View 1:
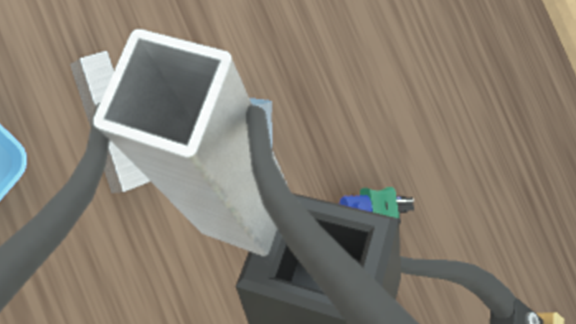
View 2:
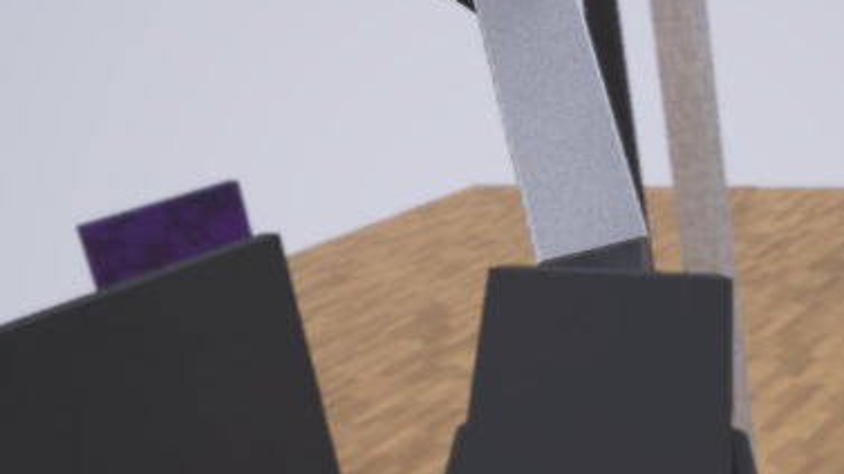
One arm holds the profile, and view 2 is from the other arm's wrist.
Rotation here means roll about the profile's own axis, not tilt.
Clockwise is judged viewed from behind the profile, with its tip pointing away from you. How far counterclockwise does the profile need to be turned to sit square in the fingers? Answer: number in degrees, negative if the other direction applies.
+20
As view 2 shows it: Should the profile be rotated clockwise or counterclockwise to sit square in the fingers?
clockwise
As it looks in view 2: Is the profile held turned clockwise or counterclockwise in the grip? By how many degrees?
counterclockwise, 20°
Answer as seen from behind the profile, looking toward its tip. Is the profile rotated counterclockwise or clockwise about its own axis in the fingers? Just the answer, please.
clockwise
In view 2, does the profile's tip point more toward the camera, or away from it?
toward
